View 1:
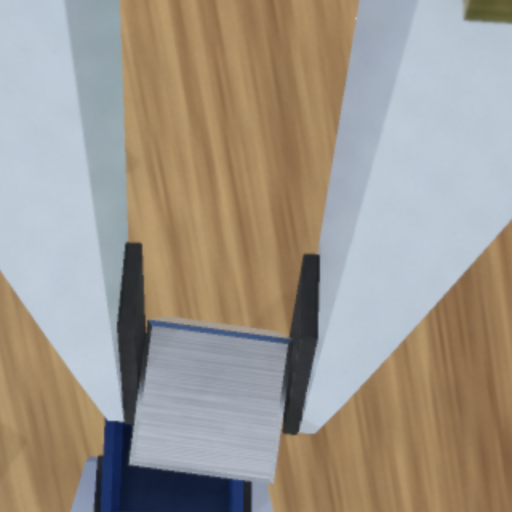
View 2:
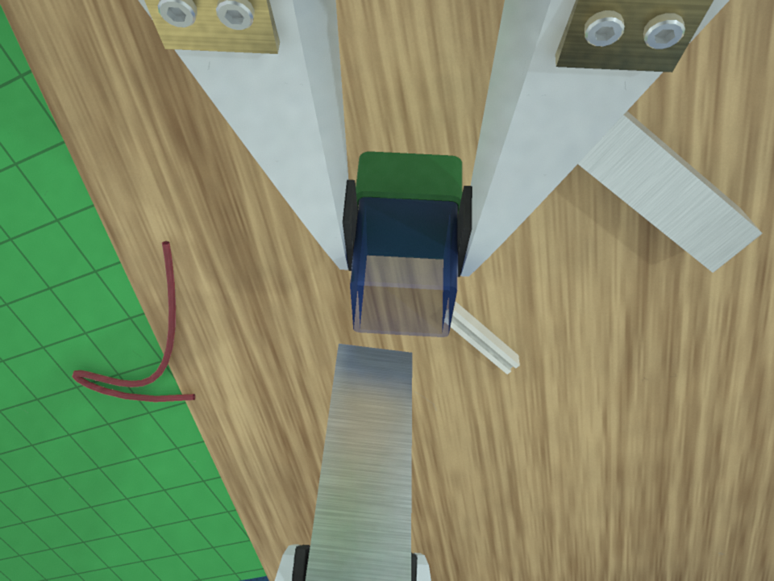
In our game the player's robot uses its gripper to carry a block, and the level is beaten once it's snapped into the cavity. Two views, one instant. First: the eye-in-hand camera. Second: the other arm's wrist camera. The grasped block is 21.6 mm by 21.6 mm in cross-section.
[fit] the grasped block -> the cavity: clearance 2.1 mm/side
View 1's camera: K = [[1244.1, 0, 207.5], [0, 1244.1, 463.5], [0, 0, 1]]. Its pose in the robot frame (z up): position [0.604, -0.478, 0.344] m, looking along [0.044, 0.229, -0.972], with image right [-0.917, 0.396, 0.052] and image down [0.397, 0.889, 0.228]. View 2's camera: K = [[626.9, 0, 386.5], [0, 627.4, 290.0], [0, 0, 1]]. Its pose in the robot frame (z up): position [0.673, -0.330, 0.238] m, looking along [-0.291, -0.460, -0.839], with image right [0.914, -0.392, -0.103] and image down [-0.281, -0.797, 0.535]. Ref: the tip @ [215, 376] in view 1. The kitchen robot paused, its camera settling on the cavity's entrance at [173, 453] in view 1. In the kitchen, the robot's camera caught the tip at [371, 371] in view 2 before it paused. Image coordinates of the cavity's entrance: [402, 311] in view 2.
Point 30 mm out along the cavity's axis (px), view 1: [171, 419]
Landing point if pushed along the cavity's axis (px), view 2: [374, 331]
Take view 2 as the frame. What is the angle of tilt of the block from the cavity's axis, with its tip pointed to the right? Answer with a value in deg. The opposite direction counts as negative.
-0.6
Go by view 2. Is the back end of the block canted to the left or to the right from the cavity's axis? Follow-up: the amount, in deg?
0.6° right
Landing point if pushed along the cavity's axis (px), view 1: [214, 394]
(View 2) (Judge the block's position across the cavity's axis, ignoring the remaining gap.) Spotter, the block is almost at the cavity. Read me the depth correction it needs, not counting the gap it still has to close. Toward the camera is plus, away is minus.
+13.5 mm
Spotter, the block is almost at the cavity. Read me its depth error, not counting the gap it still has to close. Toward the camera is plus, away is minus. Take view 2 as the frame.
-13.5 mm
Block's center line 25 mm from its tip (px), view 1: [214, 383]
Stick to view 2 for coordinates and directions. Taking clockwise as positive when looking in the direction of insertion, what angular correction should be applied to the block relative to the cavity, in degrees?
-6.2°
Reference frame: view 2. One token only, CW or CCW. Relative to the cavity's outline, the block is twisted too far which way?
CW
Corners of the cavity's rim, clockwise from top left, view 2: [357, 285], [449, 290], [442, 334], [360, 329]
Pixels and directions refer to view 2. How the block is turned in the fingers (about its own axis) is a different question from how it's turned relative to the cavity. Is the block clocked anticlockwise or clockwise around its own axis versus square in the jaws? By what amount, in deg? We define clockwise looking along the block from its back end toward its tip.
4.1° clockwise
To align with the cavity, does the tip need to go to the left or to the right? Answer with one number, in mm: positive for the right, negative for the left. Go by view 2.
7.9
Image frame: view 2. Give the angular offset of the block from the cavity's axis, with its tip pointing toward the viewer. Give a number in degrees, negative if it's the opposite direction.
-19.3
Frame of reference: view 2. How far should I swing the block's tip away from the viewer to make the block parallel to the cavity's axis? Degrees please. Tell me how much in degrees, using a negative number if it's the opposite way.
-19.3
